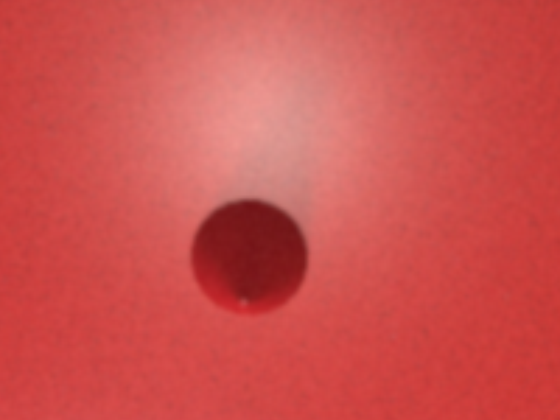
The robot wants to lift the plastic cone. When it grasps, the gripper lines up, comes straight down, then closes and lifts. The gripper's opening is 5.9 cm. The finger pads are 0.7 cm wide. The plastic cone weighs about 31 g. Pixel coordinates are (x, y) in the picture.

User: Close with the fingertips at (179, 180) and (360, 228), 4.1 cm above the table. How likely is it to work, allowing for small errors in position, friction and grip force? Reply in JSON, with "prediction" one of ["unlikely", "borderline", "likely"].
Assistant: {"prediction": "unlikely"}
